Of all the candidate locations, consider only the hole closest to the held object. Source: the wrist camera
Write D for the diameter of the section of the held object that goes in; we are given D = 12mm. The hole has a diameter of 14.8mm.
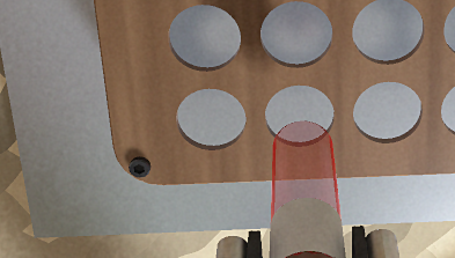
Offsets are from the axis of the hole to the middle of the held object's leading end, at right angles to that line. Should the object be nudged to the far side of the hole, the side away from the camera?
No

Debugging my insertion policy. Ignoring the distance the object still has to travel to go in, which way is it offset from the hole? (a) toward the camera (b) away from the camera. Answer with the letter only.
b
